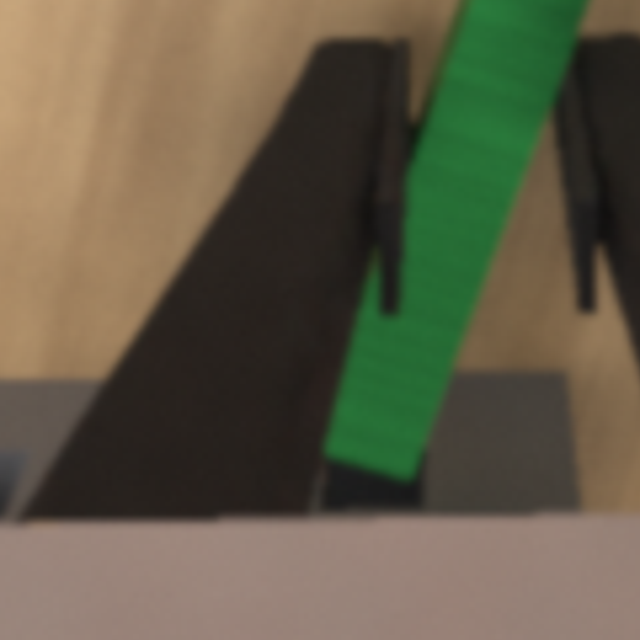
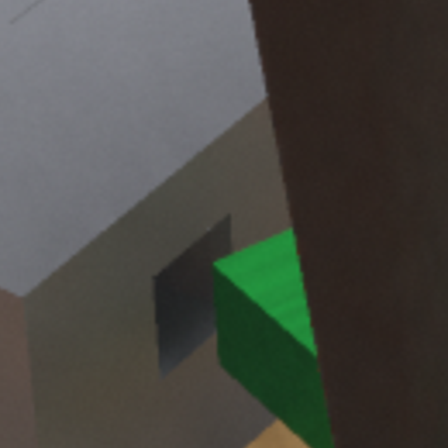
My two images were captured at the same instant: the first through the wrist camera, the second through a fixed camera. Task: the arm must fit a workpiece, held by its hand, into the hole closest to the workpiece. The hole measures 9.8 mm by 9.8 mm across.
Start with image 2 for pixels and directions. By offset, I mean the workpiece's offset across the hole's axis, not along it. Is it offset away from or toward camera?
Toward
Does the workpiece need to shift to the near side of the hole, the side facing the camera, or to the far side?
far
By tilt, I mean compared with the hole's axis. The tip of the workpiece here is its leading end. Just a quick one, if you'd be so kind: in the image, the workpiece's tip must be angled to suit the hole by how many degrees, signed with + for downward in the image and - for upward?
+14°
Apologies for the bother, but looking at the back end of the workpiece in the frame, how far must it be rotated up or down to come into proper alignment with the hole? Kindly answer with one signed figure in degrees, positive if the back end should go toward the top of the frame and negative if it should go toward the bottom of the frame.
+14°
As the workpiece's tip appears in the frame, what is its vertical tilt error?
Tip tilted up
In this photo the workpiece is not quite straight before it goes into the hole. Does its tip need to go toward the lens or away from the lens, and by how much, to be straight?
Toward the lens, 14°
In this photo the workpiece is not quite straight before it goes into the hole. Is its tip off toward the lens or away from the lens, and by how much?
Away from the lens, 14°
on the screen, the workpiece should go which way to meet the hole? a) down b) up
a
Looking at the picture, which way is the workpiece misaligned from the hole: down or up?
Up
